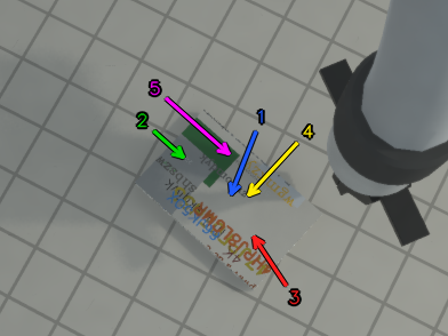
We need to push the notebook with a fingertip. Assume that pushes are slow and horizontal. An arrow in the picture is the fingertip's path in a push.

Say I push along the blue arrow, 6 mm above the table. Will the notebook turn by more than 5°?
No.
